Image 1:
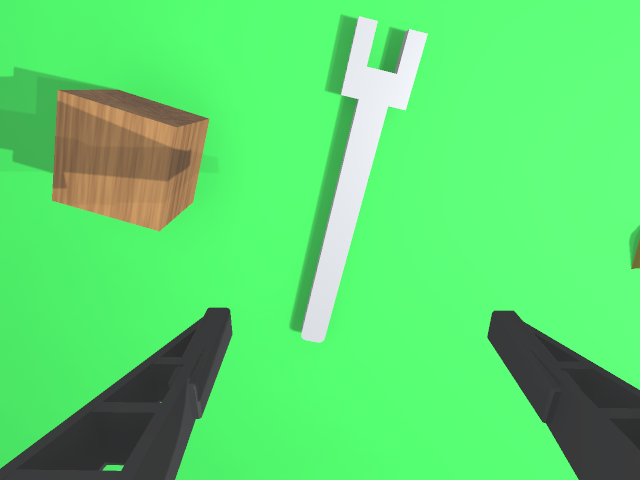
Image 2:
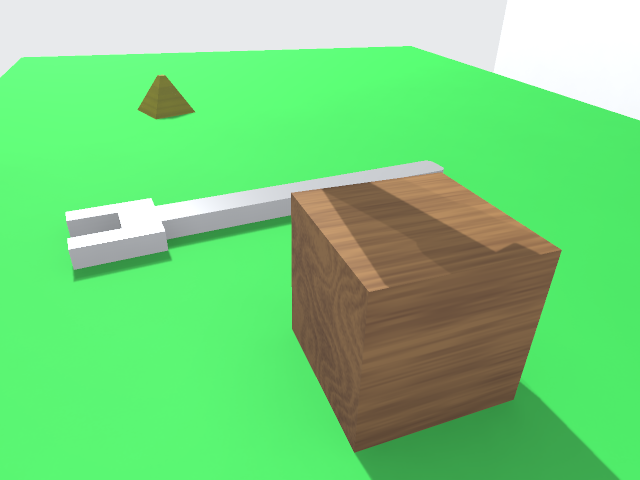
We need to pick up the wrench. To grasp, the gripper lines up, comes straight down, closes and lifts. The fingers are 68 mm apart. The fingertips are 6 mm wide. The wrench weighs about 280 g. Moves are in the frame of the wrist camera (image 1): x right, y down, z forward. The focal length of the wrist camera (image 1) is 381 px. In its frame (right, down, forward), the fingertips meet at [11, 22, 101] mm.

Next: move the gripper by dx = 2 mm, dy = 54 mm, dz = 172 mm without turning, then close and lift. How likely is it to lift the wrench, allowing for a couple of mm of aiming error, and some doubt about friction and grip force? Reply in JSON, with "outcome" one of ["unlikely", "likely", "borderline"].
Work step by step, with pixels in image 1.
Open fingertips: [289, 345] and [384, 346]
Their height above the table: 4 mm
Way in: clear.
Between the pads: nothing. They close 4 mm to the side of it.
Answer: {"outcome": "unlikely"}
